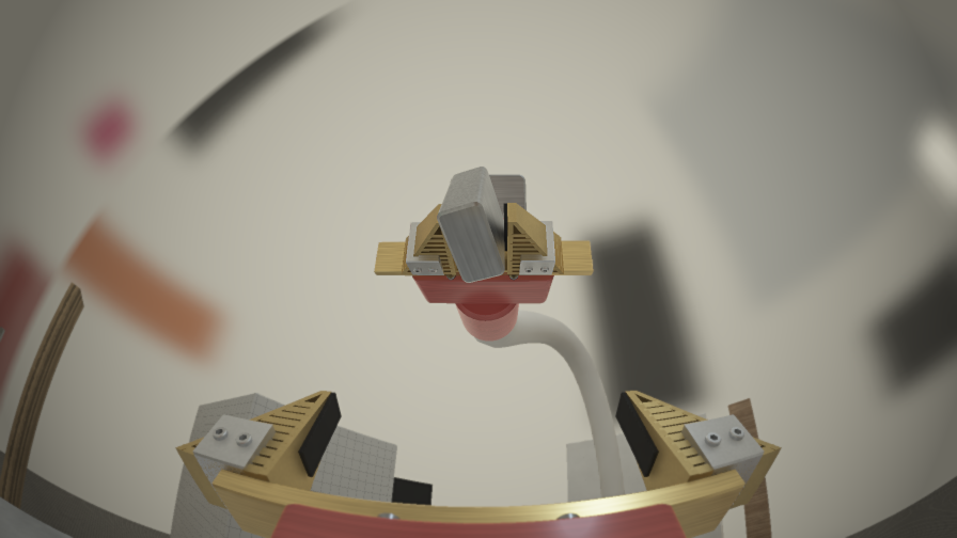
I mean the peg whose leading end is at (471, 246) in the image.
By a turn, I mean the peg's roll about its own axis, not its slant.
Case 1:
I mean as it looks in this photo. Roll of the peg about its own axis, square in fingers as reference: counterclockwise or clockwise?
Counterclockwise

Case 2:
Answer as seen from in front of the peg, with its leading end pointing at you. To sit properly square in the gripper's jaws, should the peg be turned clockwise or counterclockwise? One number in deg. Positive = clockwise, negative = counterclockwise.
16.3

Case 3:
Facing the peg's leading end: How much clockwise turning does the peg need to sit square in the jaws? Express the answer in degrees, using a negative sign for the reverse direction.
16.3
